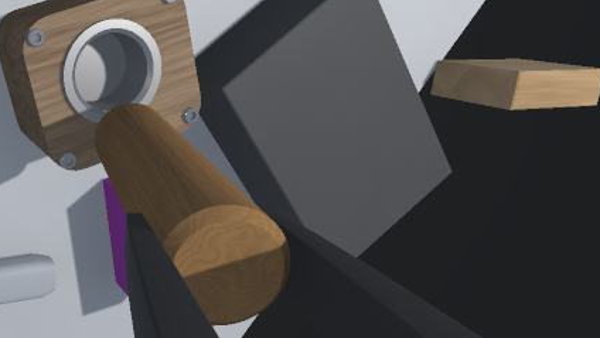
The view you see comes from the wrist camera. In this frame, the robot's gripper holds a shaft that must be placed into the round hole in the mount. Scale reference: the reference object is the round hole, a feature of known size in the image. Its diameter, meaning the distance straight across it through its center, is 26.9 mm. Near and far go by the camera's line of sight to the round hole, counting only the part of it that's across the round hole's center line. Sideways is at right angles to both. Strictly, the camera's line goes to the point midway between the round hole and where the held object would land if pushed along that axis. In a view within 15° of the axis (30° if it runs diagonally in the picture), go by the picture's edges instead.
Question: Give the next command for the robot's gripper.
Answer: Swing the shaft's rear end 7° up in the image and 15° farther from the camera, pivoting on its tip. Shift the shaft 17 mm up in the image and 10 mm closer to the camera. Then push it straight in.
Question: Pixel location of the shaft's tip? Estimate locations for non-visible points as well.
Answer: (129, 136)
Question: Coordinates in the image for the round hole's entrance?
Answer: (113, 72)
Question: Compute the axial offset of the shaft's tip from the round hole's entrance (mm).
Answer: 11 mm
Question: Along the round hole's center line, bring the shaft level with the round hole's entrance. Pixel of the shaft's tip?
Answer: (115, 128)
